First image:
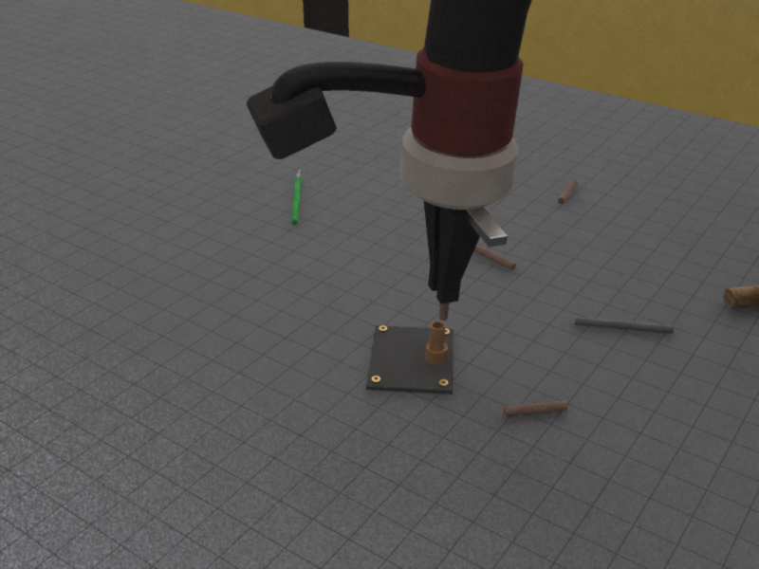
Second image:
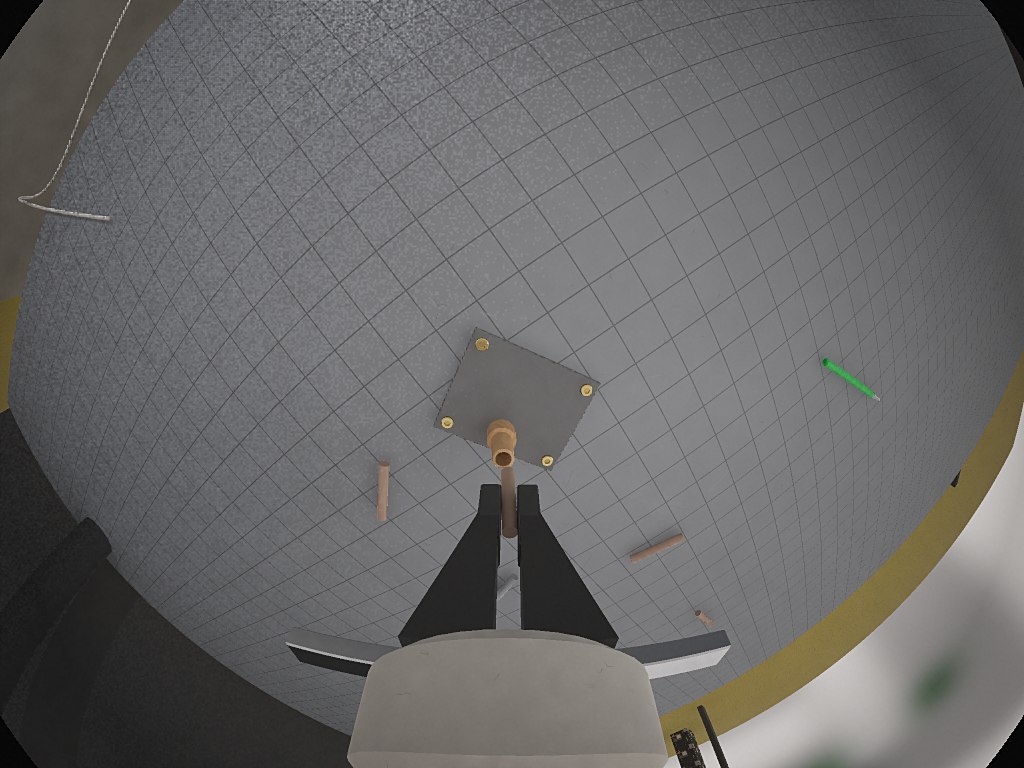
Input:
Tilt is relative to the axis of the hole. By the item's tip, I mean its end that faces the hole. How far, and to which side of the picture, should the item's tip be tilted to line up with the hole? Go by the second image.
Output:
2° to the left

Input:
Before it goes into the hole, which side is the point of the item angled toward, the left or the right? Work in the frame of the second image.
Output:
It's angled toward the right.

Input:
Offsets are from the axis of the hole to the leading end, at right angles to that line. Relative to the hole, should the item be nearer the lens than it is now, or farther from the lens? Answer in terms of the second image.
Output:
Nearer

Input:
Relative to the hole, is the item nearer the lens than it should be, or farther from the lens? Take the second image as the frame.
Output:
Farther

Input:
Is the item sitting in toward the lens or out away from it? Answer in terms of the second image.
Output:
out

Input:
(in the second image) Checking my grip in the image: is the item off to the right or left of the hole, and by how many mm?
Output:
Right, 1 mm

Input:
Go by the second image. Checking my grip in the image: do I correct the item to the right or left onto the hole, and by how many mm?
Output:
Left, 1 mm

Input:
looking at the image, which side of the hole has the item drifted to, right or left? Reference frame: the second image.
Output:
right
